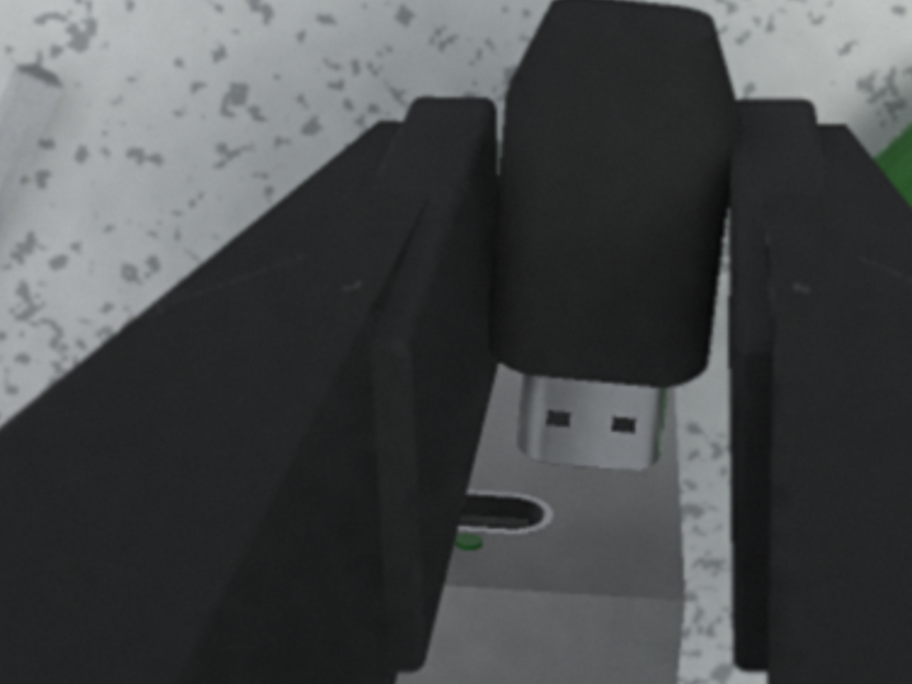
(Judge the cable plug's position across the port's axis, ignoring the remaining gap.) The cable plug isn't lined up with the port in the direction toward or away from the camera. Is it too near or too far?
Too near
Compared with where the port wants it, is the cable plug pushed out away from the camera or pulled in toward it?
Pulled in
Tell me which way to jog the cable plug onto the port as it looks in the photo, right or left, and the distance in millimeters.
Left, 8.1 millimeters
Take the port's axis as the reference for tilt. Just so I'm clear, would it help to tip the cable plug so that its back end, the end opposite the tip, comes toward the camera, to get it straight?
No
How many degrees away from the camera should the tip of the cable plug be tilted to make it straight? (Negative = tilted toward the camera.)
-7°
